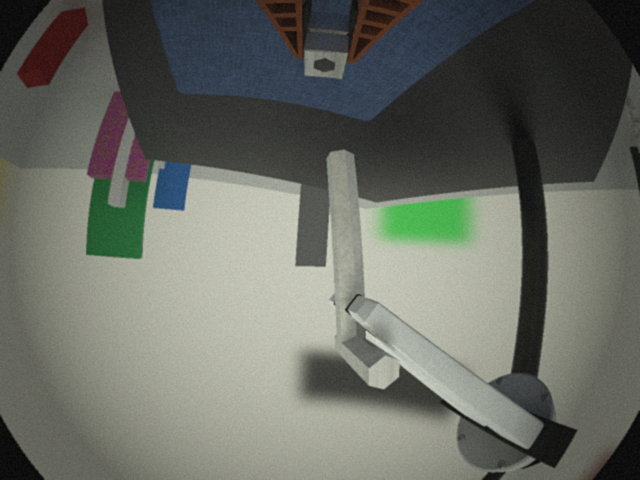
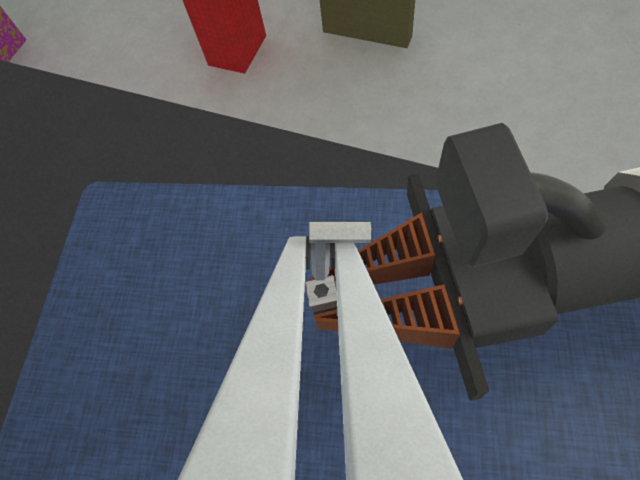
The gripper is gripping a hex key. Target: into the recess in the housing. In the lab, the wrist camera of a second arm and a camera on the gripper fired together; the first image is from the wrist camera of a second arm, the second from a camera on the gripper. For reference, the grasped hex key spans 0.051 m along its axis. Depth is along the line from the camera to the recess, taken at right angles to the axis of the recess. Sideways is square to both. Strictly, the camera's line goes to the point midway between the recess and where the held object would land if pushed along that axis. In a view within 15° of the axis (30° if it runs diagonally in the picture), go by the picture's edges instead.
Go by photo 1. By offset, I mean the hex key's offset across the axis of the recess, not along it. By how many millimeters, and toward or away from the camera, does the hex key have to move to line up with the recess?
5 mm away from the camera.
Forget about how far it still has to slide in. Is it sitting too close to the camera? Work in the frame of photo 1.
Yes
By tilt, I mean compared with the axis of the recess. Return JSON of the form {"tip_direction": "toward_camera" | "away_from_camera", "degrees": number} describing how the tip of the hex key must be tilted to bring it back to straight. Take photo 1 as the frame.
{"tip_direction": "toward_camera", "degrees": 10}
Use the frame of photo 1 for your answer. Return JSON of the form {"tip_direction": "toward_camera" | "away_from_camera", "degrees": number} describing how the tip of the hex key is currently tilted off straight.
{"tip_direction": "away_from_camera", "degrees": 10}
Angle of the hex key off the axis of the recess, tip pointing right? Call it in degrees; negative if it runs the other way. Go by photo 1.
-8
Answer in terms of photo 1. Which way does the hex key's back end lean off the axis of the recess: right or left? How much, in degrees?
8° right
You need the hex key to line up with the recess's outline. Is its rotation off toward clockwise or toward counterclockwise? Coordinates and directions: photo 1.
It's off toward clockwise.
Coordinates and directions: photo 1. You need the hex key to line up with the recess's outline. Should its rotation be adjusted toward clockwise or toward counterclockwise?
It should be adjusted toward counterclockwise.
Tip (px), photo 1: x=339, y=154
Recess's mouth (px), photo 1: x=324, y=65
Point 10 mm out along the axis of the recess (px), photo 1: x=321, y=88
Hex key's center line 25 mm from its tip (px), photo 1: x=347, y=253
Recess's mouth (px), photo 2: x=321, y=290
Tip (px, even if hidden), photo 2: x=320, y=273
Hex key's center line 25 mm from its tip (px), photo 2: x=320, y=254
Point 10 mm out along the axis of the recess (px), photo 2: x=317, y=283
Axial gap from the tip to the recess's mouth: 34 mm
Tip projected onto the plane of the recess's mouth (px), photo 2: x=333, y=299
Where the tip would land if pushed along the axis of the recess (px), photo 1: x=345, y=57
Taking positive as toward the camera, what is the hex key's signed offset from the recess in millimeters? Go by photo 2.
+7 mm
